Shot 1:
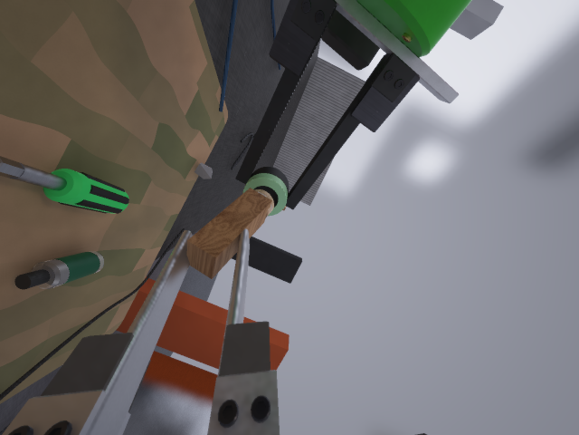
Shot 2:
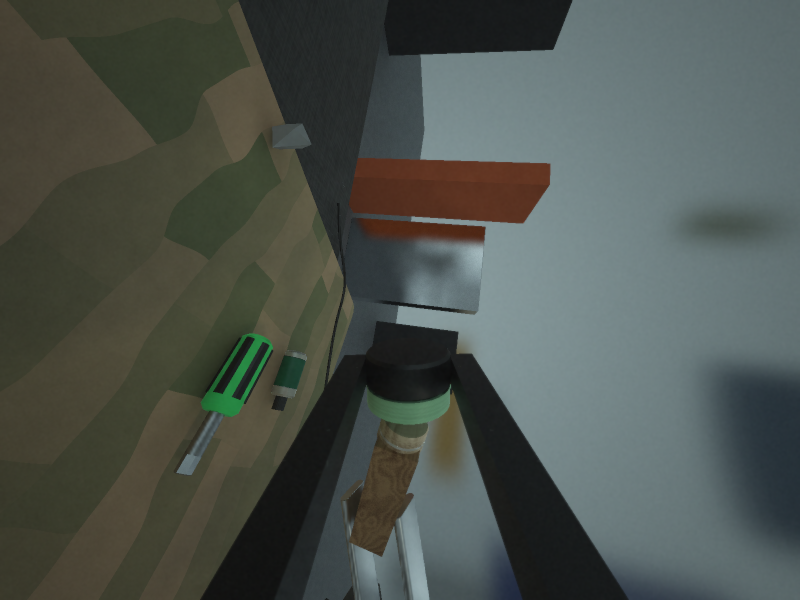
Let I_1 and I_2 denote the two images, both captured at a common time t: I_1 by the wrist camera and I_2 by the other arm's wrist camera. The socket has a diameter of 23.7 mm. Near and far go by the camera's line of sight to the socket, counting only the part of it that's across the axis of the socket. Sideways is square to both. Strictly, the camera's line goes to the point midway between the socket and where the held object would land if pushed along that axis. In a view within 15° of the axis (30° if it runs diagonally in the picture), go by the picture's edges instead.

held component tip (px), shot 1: (262, 201)
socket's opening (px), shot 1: (264, 198)
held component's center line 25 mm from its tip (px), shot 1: (245, 217)
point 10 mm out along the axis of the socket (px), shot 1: (262, 204)
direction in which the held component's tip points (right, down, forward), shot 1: [0.38, -0.52, 0.76]
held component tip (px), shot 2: (406, 419)
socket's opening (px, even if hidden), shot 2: (408, 399)
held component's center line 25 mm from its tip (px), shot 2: (392, 461)
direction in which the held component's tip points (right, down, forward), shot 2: [0.25, -0.93, -0.26]
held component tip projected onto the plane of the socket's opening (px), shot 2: (405, 402)
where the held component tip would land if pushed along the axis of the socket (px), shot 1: (264, 195)
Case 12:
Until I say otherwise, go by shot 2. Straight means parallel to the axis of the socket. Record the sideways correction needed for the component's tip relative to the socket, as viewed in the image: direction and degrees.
Left, 16°
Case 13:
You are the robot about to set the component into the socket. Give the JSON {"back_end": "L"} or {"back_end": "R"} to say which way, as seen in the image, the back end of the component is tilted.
{"back_end": "L"}
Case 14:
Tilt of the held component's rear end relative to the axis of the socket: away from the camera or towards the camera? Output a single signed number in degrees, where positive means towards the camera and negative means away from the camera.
-7
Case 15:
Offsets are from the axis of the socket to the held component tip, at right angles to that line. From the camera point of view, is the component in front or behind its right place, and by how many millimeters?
In front, 2.2 mm
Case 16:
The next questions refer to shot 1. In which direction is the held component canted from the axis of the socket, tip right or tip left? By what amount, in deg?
16° right
